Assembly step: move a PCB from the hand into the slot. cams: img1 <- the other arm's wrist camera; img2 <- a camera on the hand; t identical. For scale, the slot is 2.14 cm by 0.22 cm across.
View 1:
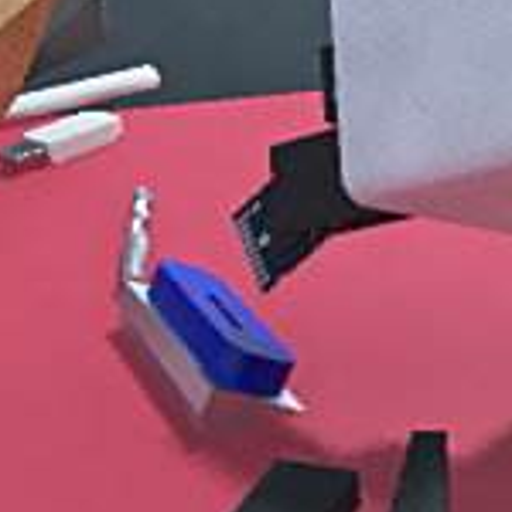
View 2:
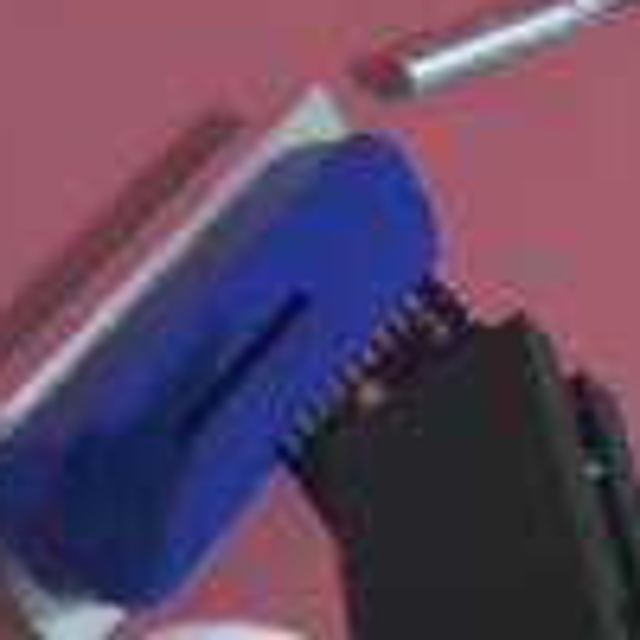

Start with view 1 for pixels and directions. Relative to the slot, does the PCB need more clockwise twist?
Yes.

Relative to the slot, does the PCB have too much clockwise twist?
No.

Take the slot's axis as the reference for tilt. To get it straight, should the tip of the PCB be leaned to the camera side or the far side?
Lean it 29° to the camera side.

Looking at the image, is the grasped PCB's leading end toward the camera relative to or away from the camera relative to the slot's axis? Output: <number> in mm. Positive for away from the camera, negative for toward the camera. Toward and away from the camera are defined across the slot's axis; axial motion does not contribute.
-1.2

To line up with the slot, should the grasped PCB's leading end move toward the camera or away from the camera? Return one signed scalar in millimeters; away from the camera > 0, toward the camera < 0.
+1.2

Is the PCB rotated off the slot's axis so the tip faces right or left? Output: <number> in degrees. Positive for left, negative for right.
+20

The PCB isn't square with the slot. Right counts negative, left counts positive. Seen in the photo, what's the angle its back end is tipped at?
-20°
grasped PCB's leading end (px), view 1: (248, 254)
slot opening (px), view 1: (223, 310)
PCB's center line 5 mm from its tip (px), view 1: (261, 242)
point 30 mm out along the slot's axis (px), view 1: (271, 194)
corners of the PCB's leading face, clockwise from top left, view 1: (231, 216), (236, 216), (266, 293), (261, 293)
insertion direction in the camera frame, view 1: [-0.41, 0.86, 0.30]
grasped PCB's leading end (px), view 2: (353, 363)
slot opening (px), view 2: (246, 362)
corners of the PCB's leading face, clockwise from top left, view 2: (425, 270), (436, 280), (281, 455), (269, 446)
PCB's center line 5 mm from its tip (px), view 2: (373, 386)
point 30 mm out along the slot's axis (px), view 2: (489, 348)
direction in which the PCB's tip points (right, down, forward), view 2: [-0.21, -0.29, 0.93]
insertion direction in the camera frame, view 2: [-0.61, 0.12, 0.78]
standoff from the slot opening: 15.1 mm
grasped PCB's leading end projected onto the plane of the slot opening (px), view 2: (238, 369)
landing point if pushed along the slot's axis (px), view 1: (224, 312)

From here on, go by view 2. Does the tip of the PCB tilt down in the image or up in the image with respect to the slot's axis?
up

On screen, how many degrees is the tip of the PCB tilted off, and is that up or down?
24°, up
